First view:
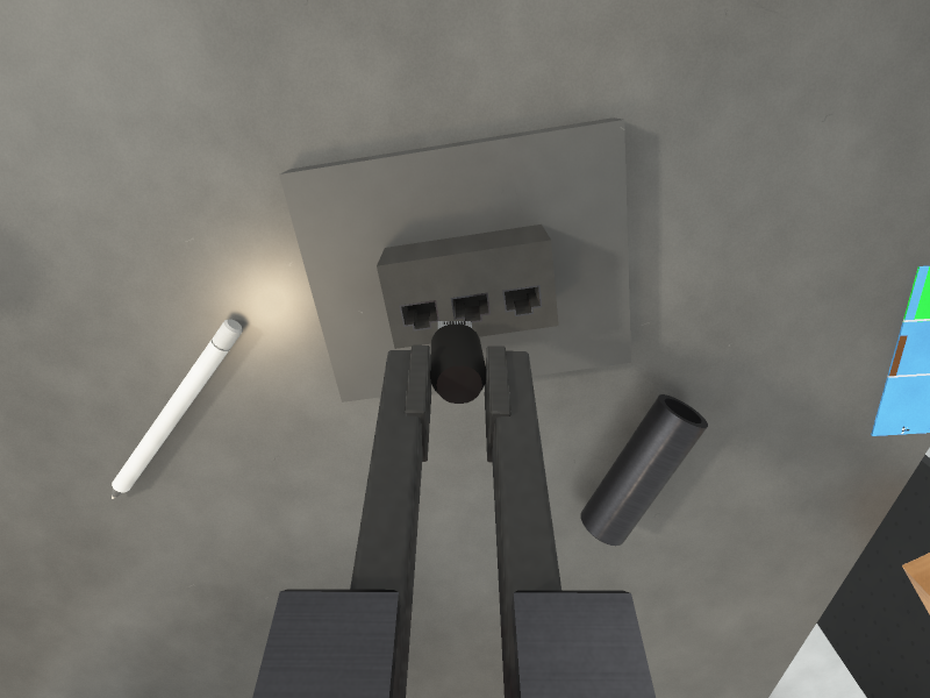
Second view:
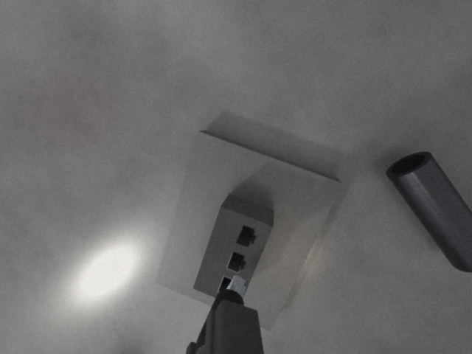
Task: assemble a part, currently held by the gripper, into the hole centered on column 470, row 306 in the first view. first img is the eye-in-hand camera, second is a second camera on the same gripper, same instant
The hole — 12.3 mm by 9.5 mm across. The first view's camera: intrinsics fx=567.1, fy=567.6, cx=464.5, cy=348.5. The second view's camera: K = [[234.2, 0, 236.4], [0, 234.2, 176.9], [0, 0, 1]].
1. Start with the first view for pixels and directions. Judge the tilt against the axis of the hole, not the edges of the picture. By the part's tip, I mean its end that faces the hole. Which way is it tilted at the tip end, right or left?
left

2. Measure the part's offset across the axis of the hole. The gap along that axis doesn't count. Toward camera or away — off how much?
4.9 mm away from the camera.

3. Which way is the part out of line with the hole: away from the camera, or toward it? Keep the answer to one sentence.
It is out of line away from the camera.

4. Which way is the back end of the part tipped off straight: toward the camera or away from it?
The back end is tipped toward the camera.

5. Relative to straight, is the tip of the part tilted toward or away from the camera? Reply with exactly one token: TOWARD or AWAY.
AWAY

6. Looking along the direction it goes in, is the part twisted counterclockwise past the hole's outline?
No.

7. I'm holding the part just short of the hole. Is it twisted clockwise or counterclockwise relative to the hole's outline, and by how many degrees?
Clockwise, 9 degrees.

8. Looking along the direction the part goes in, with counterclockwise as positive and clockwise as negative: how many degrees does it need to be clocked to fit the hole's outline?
9°

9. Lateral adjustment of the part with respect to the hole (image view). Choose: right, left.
Right

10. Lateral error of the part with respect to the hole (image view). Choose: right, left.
Left
